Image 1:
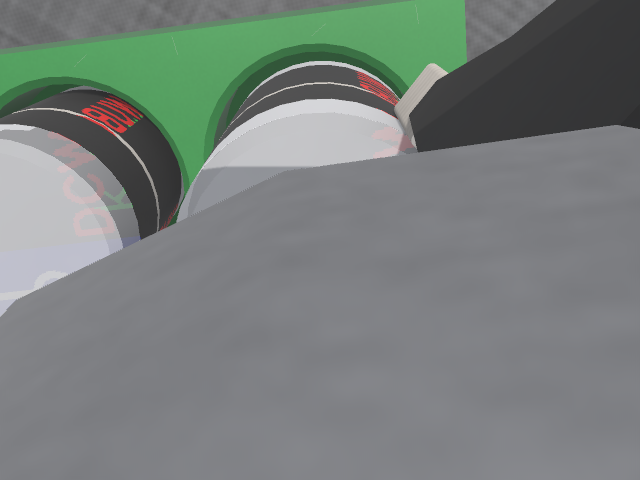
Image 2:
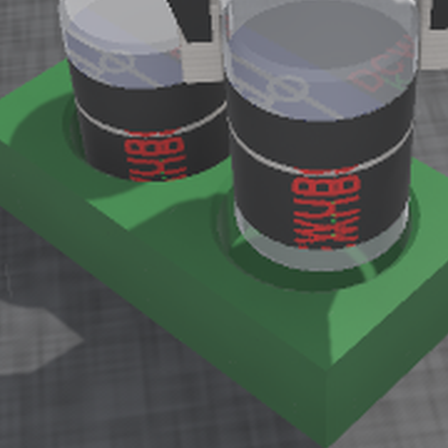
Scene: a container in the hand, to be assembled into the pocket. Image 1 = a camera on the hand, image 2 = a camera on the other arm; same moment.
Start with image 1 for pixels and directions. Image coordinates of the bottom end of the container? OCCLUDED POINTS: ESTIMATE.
(322, 156)

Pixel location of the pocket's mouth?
(318, 162)

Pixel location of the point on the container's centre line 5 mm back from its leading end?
(322, 161)

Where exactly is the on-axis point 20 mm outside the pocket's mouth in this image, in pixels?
(317, 186)

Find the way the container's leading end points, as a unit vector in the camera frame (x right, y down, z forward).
[0.00, -0.38, 0.93]

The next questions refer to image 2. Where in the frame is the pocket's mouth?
(314, 213)

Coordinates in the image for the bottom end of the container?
(321, 212)

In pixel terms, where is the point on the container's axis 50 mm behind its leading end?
(320, 66)

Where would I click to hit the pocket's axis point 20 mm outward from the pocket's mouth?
(314, 158)

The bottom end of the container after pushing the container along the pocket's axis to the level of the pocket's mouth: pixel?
(321, 212)

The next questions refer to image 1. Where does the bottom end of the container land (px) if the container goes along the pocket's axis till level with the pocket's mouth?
(322, 156)

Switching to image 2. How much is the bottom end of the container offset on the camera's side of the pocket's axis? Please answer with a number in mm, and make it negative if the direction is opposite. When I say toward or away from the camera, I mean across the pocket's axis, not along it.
-0.1

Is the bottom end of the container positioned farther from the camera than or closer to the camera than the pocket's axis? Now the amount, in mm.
Farther, 0.1 mm

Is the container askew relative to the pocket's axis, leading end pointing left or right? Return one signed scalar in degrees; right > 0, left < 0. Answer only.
0

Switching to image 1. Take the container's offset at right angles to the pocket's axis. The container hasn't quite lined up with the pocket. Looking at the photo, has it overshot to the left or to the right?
It has overshot to the right.
